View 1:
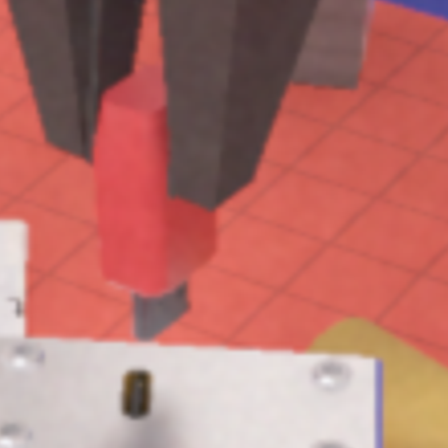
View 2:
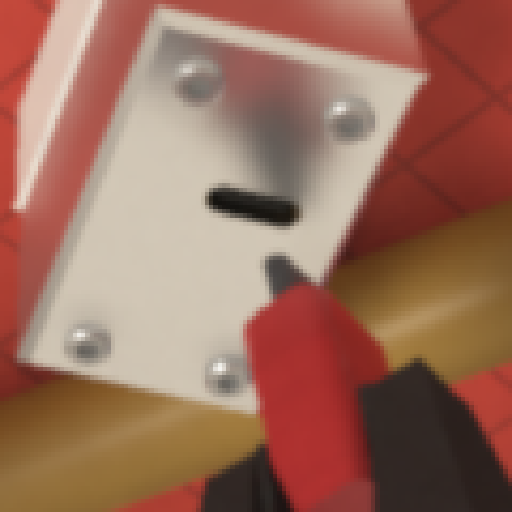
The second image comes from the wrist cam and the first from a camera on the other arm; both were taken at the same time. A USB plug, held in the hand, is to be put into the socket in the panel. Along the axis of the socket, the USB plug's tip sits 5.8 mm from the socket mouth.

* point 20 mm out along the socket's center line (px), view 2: (278, 383)
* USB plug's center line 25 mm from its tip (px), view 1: (152, 103)
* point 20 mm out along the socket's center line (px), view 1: (145, 227)
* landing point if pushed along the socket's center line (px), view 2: (288, 234)
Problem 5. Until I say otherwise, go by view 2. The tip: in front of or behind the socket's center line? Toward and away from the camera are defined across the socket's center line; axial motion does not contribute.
behind
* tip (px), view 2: (296, 282)
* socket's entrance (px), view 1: (136, 393)
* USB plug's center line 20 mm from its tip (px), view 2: (346, 459)
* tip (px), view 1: (162, 324)
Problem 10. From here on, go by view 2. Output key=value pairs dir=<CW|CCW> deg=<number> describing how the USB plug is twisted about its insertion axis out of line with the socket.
dir=CW deg=33
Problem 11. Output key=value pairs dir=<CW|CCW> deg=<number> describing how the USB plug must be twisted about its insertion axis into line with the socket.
dir=CCW deg=33
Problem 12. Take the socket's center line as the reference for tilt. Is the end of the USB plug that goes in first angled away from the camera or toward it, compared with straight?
away
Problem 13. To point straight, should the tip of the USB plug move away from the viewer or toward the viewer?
toward
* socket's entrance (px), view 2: (253, 207)
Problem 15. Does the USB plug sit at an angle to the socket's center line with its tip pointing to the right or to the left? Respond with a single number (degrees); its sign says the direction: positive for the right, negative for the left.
-4
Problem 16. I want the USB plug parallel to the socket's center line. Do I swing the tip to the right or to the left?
right
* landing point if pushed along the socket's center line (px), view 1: (159, 371)
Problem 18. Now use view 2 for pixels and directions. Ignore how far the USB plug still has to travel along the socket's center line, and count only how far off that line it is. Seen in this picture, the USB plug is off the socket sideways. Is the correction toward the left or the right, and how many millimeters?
Toward the left, 2.8 mm
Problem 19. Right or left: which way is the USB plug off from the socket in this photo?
It's off to the right.
